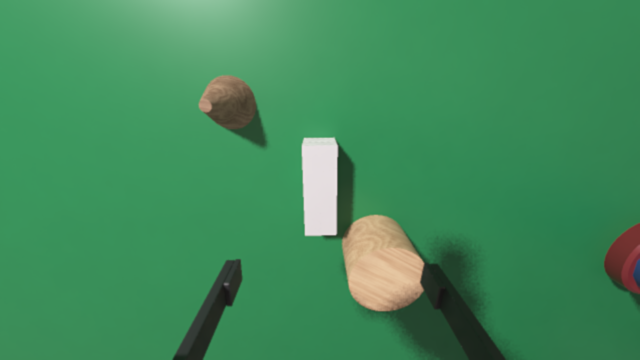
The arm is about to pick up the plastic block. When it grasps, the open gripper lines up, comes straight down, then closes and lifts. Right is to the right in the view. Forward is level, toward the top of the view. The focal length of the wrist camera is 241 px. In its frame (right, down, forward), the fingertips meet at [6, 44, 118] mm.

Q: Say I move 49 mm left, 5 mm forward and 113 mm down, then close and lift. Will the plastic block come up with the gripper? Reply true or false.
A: false
